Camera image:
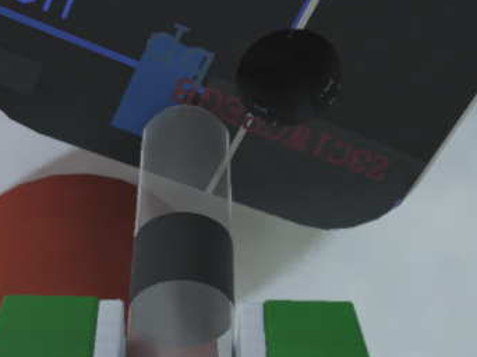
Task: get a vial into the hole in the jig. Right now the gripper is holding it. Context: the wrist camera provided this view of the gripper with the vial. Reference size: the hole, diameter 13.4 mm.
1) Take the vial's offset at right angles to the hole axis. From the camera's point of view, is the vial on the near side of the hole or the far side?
The far side.

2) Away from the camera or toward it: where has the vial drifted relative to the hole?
Away from it

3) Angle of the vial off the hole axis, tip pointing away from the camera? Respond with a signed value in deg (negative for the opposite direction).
-8

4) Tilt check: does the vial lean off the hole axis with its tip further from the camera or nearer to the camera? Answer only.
Nearer

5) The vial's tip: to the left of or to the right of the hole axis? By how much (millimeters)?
Left, 14.2 mm

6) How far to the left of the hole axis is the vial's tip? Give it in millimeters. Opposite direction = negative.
14.2
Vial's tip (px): (186, 136)
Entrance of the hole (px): (289, 79)
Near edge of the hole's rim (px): (279, 29)
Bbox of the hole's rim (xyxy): [235, 28, 341, 126]
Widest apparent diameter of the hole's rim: 108 px
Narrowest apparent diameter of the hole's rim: 95 px
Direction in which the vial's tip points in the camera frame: [-0.05, -0.73, 0.68]
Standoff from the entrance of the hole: 1.1 mm
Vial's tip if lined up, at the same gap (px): (290, 82)
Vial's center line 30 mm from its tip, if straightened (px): (207, 288)
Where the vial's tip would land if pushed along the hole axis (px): (185, 132)
